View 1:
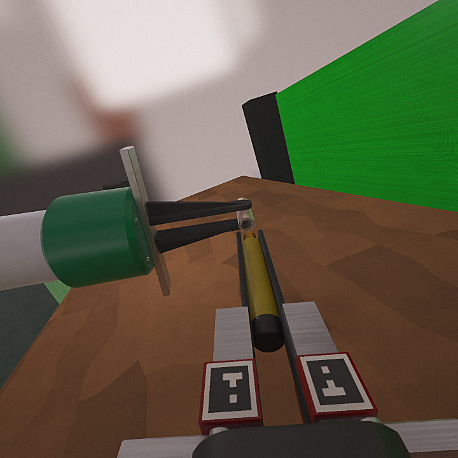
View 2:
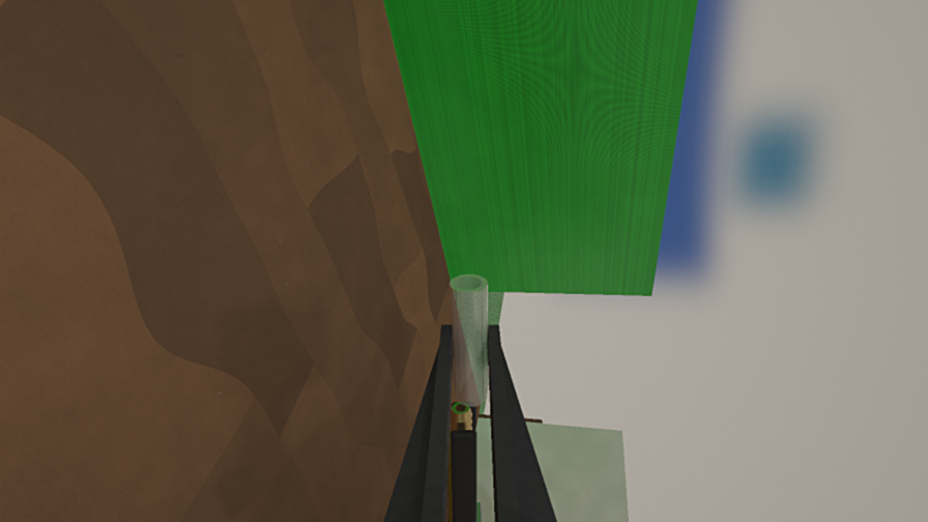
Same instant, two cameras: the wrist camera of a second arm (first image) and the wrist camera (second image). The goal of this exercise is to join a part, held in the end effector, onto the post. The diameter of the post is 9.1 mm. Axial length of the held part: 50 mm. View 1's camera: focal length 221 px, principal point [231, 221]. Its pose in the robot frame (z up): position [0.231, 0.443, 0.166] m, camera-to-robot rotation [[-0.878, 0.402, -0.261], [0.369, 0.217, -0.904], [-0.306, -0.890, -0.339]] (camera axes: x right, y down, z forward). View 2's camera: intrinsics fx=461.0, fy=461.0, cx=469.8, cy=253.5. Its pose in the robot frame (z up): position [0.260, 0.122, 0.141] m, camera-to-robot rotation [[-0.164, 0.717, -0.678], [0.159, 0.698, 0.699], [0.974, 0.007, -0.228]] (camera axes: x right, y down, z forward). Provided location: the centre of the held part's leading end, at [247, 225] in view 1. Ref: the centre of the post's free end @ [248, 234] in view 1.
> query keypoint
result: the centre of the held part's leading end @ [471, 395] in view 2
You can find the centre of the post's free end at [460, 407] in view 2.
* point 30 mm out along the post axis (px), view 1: [245, 218]
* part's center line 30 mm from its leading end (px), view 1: [243, 211]
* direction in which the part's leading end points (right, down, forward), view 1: [0.03, 0.41, -0.91]
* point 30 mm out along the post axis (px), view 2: [460, 345]
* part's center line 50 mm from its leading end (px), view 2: [468, 283]
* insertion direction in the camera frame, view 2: [0.00, 0.92, 0.39]
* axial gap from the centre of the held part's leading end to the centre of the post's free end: 7 mm
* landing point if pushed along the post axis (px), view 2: [471, 408]
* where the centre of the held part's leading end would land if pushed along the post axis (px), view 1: [247, 229]
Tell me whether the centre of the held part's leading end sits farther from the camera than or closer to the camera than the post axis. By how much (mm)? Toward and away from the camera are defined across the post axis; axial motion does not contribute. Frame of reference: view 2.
closer, 1 mm
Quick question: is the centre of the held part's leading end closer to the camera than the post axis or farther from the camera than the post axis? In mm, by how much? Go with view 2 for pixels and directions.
closer, 1 mm
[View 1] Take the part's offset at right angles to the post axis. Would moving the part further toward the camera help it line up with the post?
No
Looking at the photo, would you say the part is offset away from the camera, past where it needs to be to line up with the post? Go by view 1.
No
